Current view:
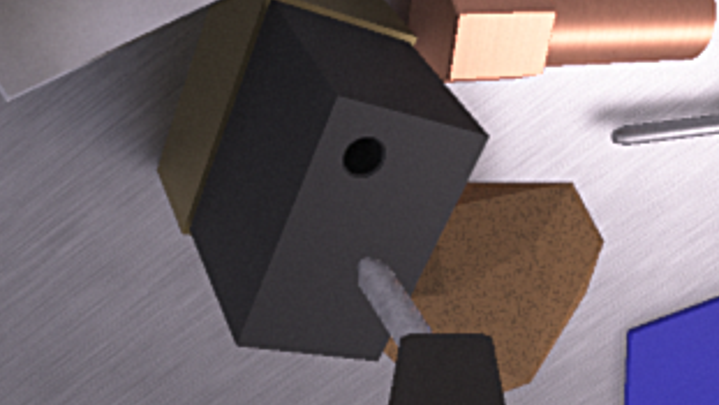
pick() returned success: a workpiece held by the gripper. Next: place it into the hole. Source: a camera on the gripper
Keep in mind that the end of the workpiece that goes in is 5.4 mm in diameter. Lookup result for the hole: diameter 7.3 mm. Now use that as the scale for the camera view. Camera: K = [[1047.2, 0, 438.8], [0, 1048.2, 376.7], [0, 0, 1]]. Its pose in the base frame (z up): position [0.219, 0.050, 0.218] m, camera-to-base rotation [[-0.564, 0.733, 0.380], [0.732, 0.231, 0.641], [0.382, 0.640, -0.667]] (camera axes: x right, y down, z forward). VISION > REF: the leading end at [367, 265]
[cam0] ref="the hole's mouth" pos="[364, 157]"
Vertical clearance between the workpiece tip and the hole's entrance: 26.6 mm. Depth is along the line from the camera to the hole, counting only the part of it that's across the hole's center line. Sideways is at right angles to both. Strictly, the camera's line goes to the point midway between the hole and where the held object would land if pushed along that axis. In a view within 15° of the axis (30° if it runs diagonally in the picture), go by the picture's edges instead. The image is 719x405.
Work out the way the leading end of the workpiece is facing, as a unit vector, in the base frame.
[0.01, -0.06, -1.00]
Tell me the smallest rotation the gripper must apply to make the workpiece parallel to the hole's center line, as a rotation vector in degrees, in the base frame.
[3, 0, 0]
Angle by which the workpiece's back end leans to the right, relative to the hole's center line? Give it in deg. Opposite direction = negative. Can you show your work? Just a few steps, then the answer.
Leading end at [367, 265]
10 mm back along its center line: [392, 304]
If it were straight, that would be at [389, 303]
The difference has a component of 2.1 px to the right
At about 6.69 px/mm, that's 2.1 / 6.69 = 0.3 mm
Its back end leans asin(0.3 / 10) = 2° that way, so its leading end points to the left
Final answer: 2
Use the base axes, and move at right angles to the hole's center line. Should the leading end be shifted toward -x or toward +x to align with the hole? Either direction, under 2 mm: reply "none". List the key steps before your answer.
Move to the right ≈ 9.0 mm, along [-0.88, 0.48, 0.00]
Move away from the viewer ≈ 1.9 mm, along [0.48, 0.88, 0.00]
x: 9.0 × -0.88 + 1.9 × 0.48 = -7.0 mm
Final answer: -x
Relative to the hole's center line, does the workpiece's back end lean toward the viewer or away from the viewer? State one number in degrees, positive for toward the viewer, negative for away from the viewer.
-3
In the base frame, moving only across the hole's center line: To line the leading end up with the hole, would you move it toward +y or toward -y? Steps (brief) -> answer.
Move to the right ≈ 9.0 mm, along [-0.88, 0.48, 0.00]
Move away from the viewer ≈ 1.9 mm, along [0.48, 0.88, 0.00]
y: 9.0 × 0.48 + 1.9 × 0.88 = 6.0 mm
Final answer: +y
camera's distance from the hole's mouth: 18.6 cm
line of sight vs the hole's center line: 36°
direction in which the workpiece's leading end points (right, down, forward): [-0.43, -0.65, 0.63]
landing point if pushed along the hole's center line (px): [315, 177]
